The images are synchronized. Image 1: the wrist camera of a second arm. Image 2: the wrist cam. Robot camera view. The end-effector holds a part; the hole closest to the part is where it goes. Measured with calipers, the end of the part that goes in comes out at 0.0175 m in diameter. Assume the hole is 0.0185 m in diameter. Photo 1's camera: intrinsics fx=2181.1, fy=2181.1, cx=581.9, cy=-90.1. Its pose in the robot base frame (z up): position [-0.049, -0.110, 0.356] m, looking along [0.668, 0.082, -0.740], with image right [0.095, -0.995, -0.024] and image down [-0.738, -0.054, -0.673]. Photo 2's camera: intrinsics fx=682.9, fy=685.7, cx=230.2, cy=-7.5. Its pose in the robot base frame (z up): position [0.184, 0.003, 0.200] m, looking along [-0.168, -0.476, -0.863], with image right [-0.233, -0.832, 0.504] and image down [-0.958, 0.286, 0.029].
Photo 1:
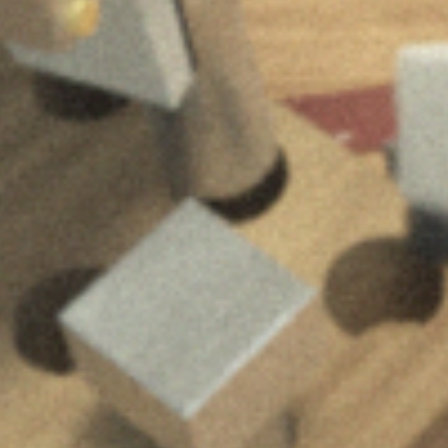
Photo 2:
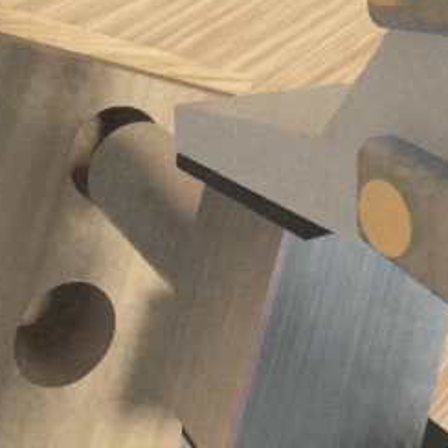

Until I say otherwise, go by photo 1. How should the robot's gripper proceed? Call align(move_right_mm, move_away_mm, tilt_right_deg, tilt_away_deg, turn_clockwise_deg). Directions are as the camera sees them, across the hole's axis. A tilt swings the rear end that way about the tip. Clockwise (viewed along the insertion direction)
align(0.3, 0.9, 2, -1, 0)
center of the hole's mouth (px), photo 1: [230, 177]
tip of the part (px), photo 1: [221, 150]
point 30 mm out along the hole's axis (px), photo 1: [199, 55]
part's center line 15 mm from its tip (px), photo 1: [201, 88]
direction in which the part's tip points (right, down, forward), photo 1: [0.07, 0.67, 0.73]
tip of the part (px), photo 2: [137, 172]
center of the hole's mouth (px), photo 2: [118, 156]
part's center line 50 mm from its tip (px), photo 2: [296, 299]
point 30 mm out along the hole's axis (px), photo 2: [192, 204]
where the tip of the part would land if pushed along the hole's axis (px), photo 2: [119, 160]
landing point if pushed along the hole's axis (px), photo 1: [229, 182]
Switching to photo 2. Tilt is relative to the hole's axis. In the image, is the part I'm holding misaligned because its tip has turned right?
Yes
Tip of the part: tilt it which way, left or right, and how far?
3° to the left
